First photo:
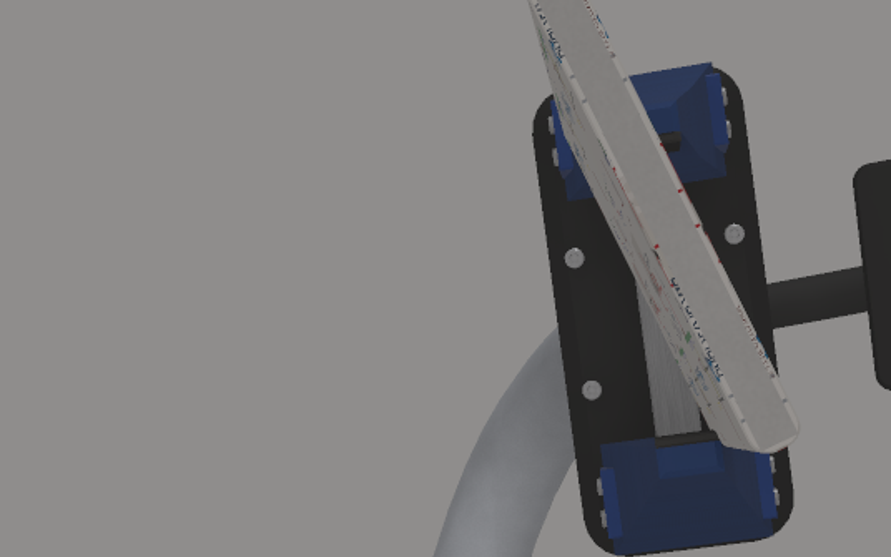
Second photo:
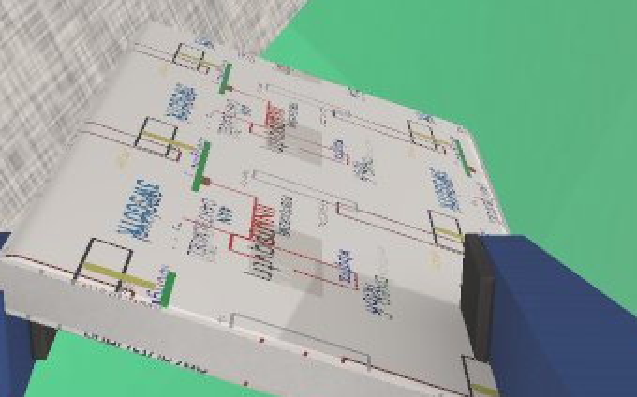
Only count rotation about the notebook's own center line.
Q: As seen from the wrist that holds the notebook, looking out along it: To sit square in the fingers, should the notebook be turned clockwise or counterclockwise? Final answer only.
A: Counterclockwise
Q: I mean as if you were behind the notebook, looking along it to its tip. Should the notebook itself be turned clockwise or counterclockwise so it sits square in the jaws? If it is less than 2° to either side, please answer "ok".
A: Counterclockwise
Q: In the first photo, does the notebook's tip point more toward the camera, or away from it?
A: Toward
